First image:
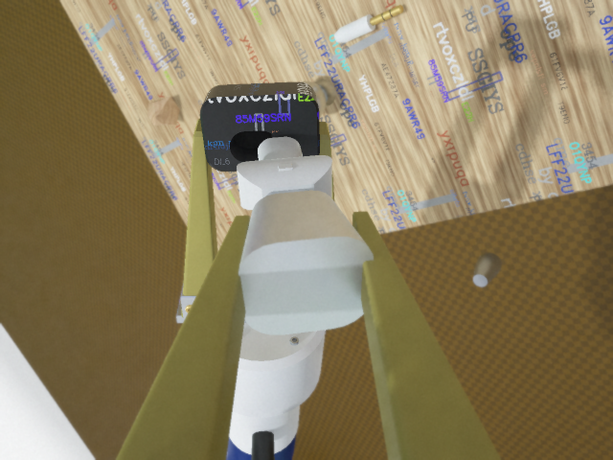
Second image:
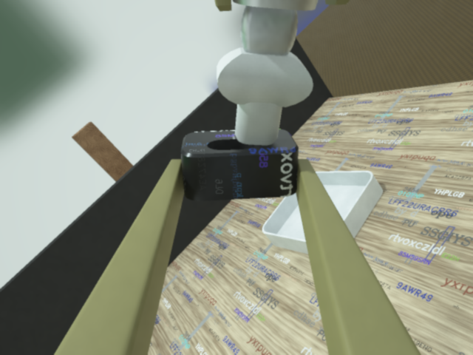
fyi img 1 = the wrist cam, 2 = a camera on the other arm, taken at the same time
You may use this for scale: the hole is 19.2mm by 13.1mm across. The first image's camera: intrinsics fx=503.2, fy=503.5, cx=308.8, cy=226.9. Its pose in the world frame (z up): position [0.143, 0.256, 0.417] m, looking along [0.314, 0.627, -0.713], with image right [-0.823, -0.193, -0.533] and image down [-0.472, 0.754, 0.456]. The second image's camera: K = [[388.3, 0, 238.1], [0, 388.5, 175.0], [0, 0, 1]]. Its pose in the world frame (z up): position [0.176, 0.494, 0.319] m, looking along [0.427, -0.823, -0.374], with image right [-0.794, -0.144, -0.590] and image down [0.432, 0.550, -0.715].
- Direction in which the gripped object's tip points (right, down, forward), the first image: [-0.15, -0.61, 0.78]
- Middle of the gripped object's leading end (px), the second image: (255, 139)

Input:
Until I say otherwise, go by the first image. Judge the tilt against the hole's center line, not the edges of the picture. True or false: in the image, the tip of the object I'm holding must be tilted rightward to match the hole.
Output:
True

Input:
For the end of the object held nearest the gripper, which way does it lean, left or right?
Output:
right

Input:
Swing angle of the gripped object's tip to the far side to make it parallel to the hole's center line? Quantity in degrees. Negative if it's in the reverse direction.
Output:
+8

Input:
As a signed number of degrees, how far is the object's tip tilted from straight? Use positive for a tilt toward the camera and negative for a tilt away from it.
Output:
+8°
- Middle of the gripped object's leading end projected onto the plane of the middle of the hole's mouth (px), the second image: (255, 143)
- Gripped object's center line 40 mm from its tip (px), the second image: (268, 33)
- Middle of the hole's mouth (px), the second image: (231, 144)
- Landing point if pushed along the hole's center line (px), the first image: (278, 146)
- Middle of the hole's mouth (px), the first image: (254, 146)
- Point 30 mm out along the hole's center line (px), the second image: (229, 66)
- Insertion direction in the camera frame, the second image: [0.02, 0.92, 0.40]
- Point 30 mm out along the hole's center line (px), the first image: (250, 178)
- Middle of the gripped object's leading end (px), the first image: (278, 148)
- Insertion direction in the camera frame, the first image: [-0.05, -0.50, 0.86]
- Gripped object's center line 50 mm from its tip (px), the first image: (294, 225)
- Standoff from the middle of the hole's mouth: 1.7 mm
